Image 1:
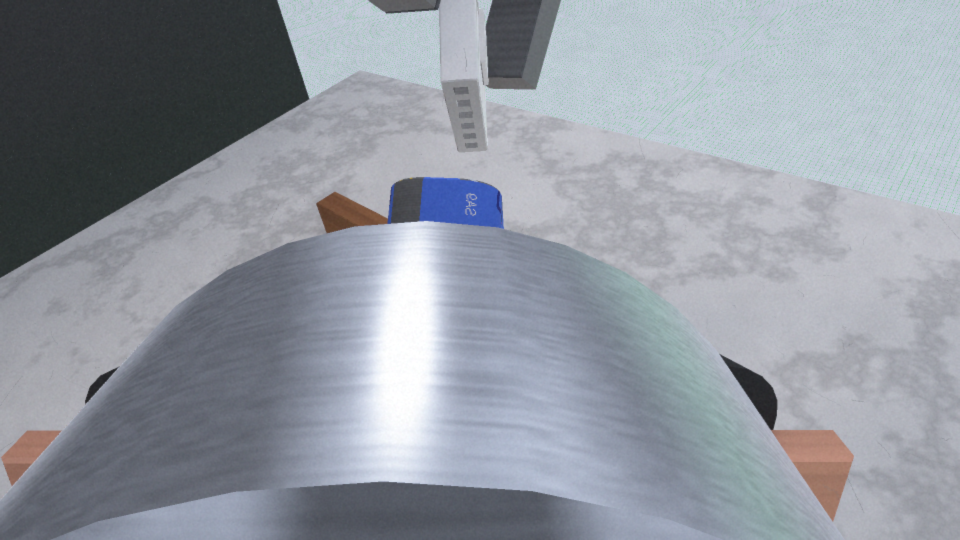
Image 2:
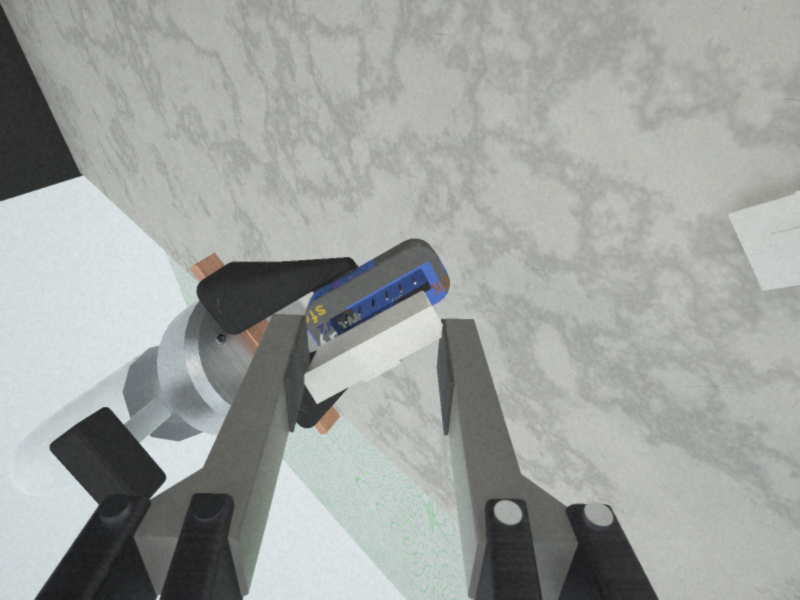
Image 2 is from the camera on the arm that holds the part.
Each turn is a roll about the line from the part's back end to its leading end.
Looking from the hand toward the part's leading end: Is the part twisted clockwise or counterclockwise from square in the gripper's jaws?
counterclockwise
